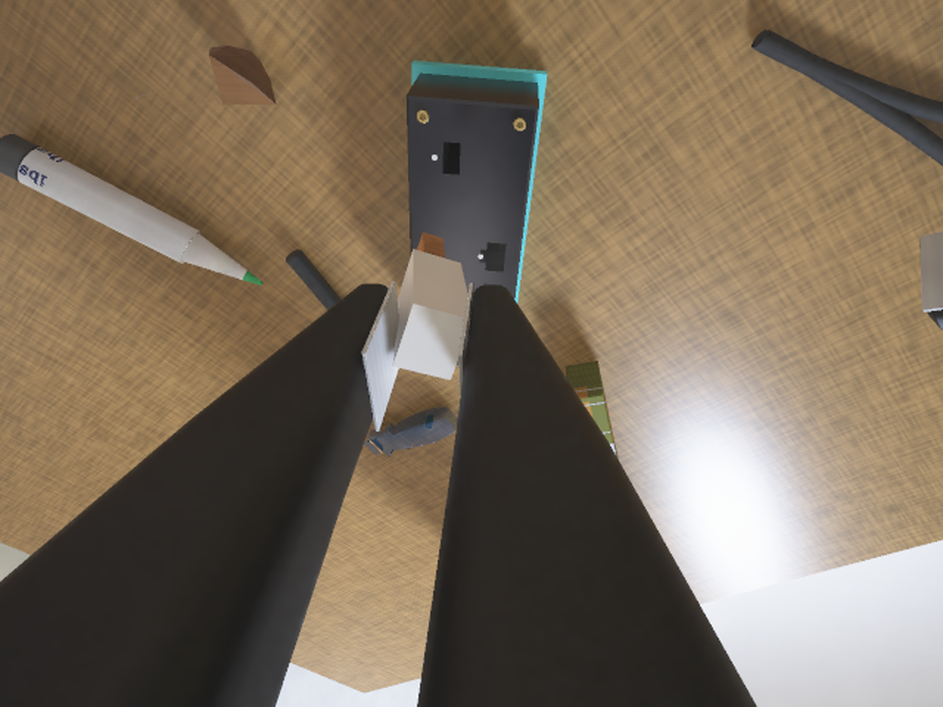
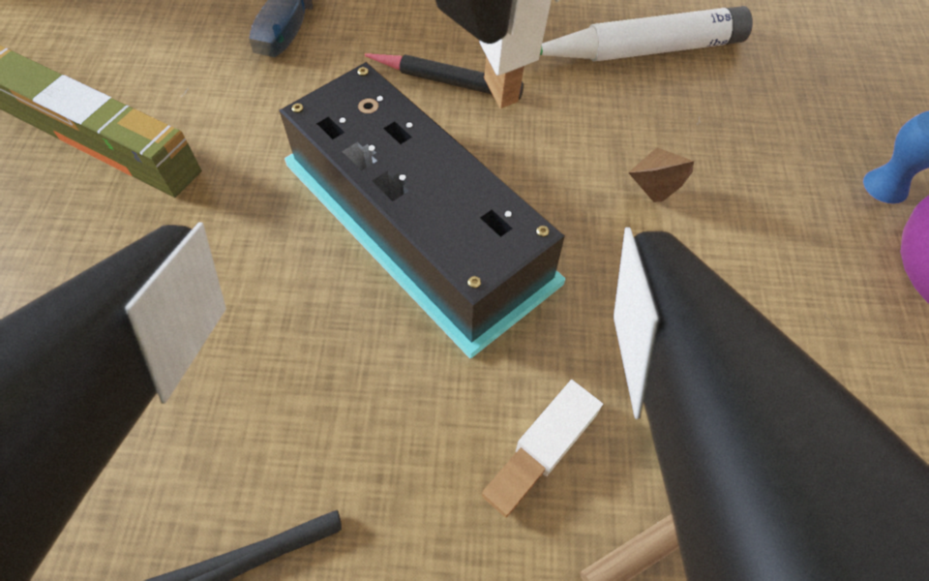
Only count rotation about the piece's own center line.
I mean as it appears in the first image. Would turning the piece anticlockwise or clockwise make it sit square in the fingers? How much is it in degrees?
anticlockwise, 20.5 degrees

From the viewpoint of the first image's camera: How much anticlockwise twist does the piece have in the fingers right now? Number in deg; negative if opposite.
-20.5

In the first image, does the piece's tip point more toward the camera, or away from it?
away

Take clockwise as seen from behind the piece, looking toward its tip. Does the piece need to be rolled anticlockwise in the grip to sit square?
yes

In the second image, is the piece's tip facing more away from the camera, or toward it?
away
